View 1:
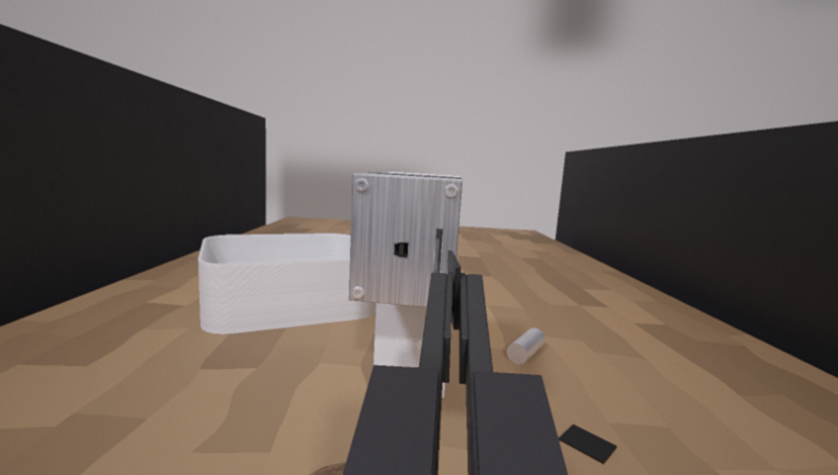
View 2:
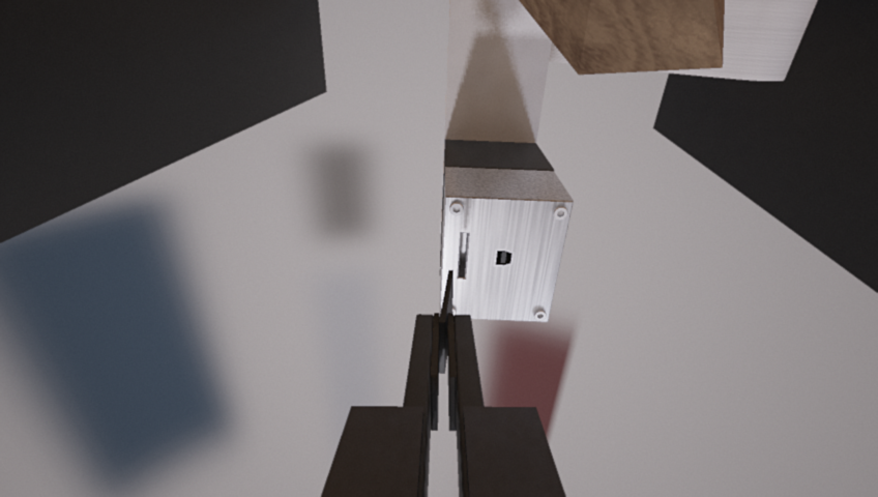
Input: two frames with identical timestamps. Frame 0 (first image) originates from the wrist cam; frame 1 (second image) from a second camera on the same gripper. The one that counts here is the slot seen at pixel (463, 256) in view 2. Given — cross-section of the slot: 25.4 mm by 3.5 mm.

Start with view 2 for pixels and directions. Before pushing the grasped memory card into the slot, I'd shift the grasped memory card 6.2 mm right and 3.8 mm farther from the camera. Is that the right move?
No. Tilt the grasped memory card's tail end 6 degrees right, pivoting on its leading end. Turn it 2 degrees clockwise, as seen from its tail end. Then make that move, and push it straight in.
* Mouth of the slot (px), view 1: (437, 252)
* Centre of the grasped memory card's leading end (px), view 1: (449, 276)
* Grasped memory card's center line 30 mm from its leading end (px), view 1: (456, 297)
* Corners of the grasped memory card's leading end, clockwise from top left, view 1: (447, 250), (452, 250), (450, 302), (446, 302)
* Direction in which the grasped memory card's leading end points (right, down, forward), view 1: [-0.02, -0.16, 0.99]
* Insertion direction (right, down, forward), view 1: [0.08, -0.16, 0.98]
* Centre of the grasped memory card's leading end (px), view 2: (450, 293)
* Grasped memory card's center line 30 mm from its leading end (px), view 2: (442, 345)
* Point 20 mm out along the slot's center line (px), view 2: (464, 279)
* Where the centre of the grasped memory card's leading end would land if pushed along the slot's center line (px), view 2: (450, 250)
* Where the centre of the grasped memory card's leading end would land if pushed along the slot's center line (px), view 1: (449, 259)
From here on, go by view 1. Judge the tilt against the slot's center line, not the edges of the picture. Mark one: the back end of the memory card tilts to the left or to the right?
right
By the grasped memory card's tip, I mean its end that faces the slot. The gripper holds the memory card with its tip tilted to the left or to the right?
The tip is tilted to the left.
